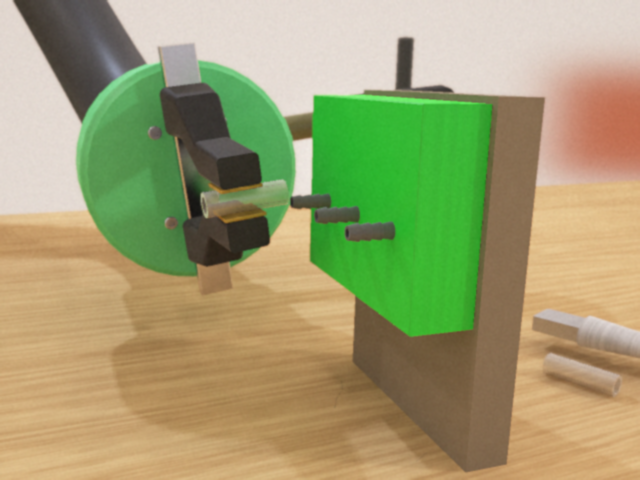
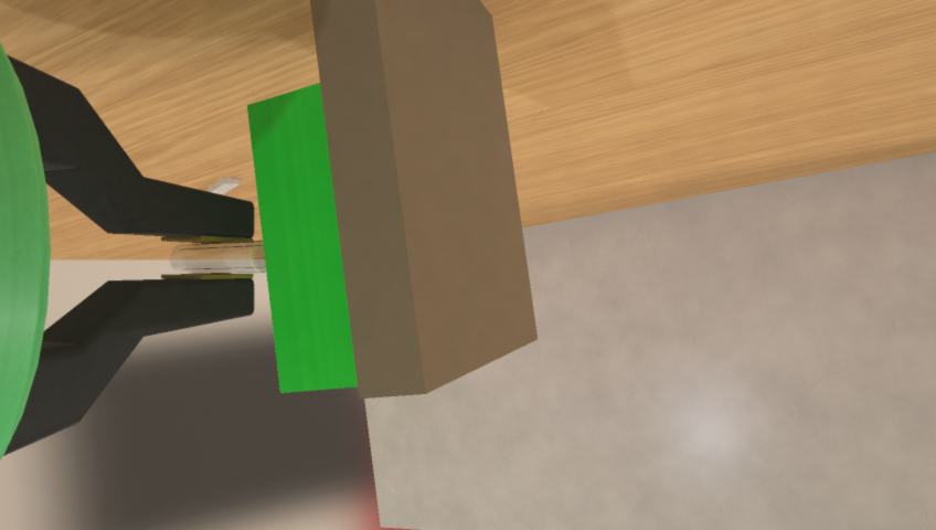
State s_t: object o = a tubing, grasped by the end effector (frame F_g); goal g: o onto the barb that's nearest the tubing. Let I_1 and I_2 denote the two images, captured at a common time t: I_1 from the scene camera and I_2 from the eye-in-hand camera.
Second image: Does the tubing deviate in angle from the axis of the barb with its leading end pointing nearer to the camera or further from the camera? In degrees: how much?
3° nearer
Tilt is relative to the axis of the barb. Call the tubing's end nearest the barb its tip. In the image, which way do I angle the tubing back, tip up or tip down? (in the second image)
Tip up
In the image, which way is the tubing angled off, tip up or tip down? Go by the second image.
Tip down
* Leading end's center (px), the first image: [285, 191]
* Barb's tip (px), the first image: [291, 202]
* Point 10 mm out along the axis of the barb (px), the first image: [260, 203]
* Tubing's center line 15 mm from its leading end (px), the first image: [238, 199]
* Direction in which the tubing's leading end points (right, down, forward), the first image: [0.92, -0.19, 0.34]
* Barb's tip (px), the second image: [268, 240]
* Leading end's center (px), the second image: [262, 256]
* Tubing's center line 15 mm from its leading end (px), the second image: [214, 258]
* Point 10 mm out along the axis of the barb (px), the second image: [234, 247]
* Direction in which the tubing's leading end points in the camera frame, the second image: [0.92, -0.02, -0.39]
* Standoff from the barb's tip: 2 mm
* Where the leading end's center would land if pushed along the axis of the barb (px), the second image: [270, 255]
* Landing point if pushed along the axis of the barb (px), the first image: [291, 191]
